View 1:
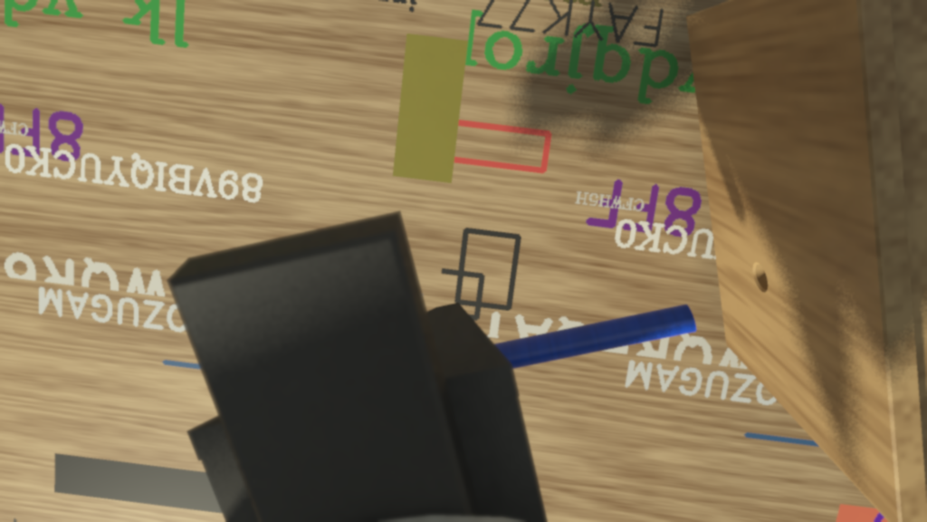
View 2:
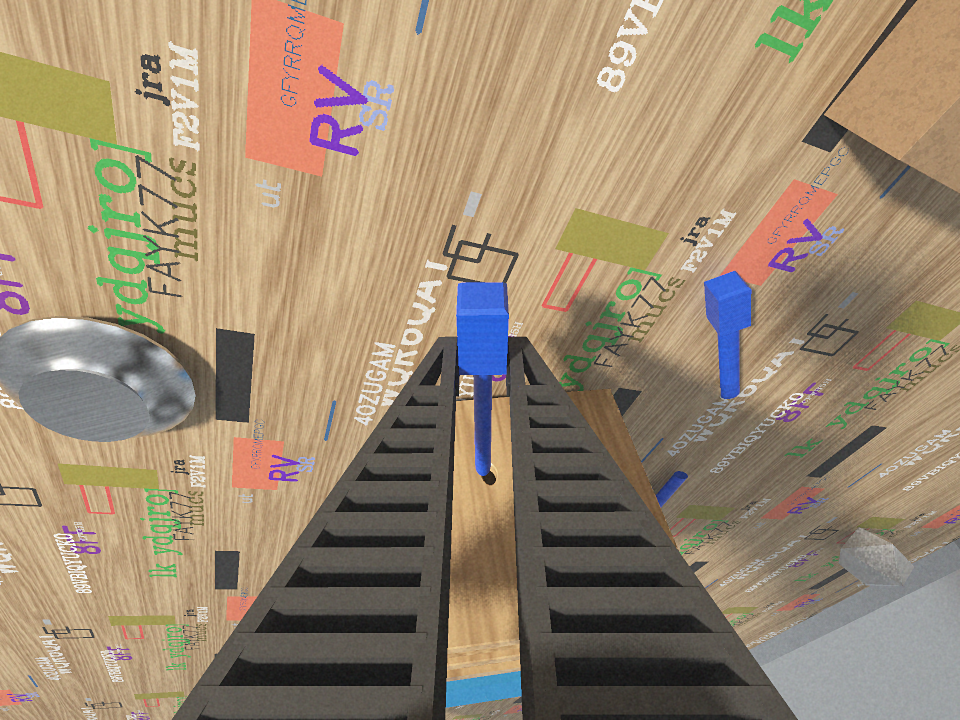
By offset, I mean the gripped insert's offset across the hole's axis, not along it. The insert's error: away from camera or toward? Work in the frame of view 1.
Toward the camera.
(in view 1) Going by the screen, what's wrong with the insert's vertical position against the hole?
It's low
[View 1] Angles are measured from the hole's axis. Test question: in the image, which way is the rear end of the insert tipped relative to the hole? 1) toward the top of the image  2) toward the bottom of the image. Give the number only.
2
